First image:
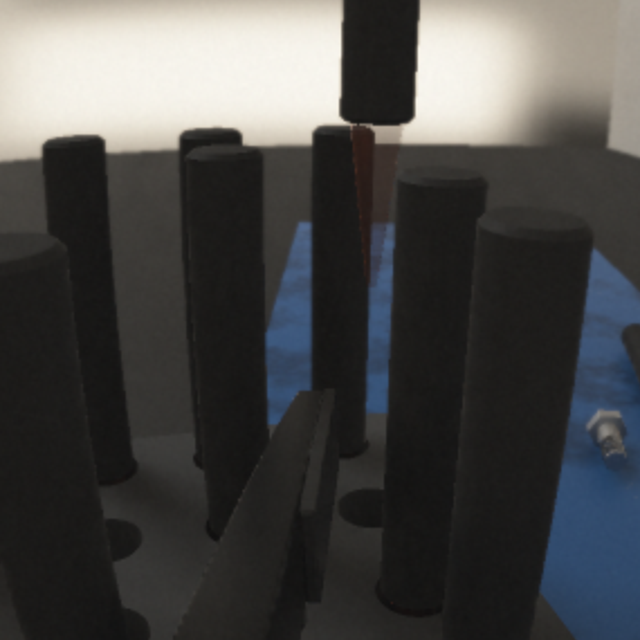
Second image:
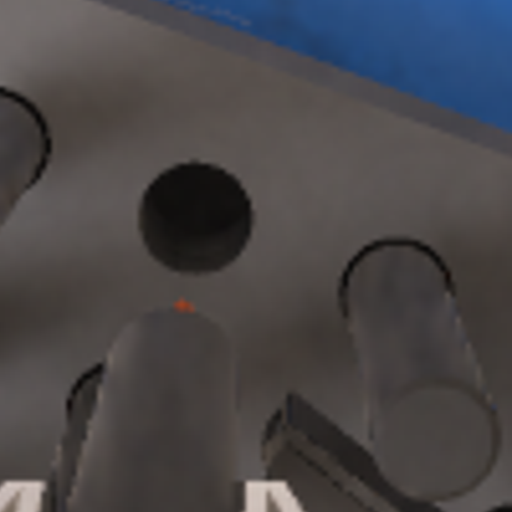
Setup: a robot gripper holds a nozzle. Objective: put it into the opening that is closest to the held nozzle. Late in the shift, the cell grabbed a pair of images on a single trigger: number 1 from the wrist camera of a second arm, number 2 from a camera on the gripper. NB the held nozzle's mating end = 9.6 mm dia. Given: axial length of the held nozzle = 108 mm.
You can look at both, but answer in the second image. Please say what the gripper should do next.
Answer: It's lined up and straight, so slide it straight in.
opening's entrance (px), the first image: (371, 507)
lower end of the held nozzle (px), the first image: (371, 285)
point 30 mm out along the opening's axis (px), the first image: (375, 384)
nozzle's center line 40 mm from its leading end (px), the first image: (378, 71)
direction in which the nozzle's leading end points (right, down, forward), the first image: [-0.04, 0.93, 0.37]
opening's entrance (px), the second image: (195, 219)
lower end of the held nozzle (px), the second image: (183, 308)
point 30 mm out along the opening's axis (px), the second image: (189, 260)
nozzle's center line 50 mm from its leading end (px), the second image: (166, 419)
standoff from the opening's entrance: 51.0 mm
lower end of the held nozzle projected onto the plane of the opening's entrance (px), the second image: (195, 231)
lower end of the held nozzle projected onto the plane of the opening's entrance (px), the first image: (365, 509)
